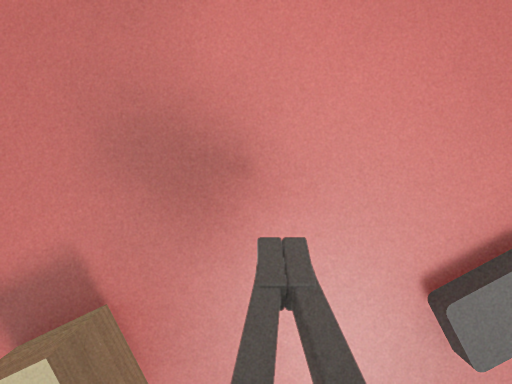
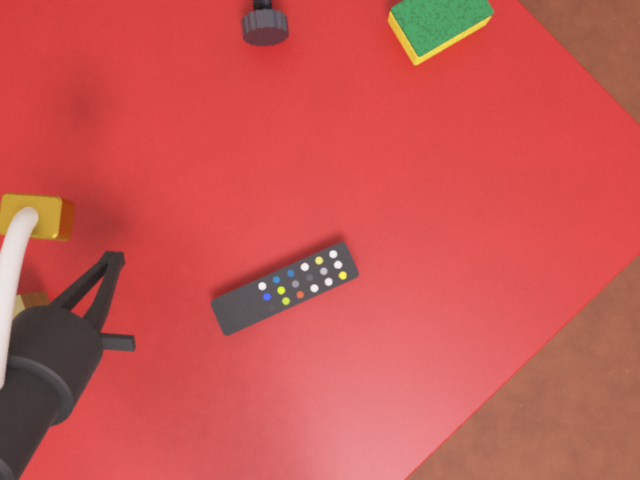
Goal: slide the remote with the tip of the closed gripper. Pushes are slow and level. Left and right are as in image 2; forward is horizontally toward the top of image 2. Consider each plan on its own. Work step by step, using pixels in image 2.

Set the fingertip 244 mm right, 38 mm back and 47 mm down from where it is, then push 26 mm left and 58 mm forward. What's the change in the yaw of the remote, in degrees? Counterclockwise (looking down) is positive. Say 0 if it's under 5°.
Center of mass: (285, 288)
Path: (364, 293) to (339, 238)
Looking along the push, its line passes 73 mm right of the center of mass.
Pushing on the right turns it counterclockwise.
Answer: 28

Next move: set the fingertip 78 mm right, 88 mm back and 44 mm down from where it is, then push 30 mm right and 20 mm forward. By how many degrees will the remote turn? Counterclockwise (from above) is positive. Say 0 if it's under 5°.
Center of mass: (285, 288)
Path: (206, 341) to (235, 322)
Looking along the push, its line passes 1 mm right of the center of mass.
That leaves almost no lever to turn it.
Answer: 0

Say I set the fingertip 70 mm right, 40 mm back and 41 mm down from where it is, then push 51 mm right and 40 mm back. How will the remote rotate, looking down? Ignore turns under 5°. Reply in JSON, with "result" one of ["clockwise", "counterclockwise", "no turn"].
Center of mass: (285, 288)
Path: (197, 295) to (246, 334)
Looking along the push, its line passes 62 mm right of the center of mass.
Pushing on the right turns it counterclockwise.
Answer: {"result": "counterclockwise"}

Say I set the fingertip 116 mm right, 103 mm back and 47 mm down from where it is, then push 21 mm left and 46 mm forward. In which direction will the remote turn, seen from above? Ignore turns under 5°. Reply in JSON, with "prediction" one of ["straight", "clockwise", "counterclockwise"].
Center of mass: (285, 288)
Path: (242, 355) to (222, 311)
Looking along the push, its line passes 70 mm left of the center of mass.
Pushing on the left turns it clockwise.
Answer: {"prediction": "clockwise"}
